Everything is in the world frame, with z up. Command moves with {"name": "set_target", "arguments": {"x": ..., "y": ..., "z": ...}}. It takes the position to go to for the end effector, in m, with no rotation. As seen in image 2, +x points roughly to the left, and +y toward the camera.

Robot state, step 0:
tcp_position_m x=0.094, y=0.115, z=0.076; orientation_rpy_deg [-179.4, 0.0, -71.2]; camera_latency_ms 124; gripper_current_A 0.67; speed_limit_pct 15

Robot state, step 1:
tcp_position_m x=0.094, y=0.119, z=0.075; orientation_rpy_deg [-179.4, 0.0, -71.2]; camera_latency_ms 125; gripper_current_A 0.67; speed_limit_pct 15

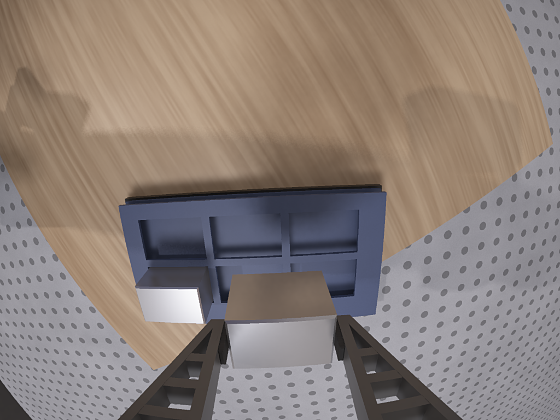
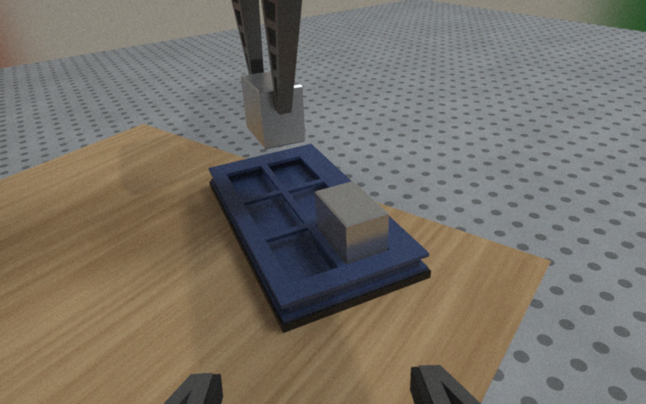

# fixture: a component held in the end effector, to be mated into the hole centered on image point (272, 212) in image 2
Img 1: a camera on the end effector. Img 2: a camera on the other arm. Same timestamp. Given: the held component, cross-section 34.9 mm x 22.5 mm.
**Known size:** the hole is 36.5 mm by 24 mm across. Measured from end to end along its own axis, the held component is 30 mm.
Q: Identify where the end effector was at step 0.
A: x=0.094, y=0.115, z=0.076
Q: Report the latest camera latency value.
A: 125 ms
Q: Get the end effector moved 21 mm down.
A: {"name": "set_target", "arguments": {"x": 0.094, "y": 0.119, "z": 0.054}}
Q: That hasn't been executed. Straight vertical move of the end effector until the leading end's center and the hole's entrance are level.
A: {"name": "set_target", "arguments": {"x": 0.094, "y": 0.119, "z": 0.036}}
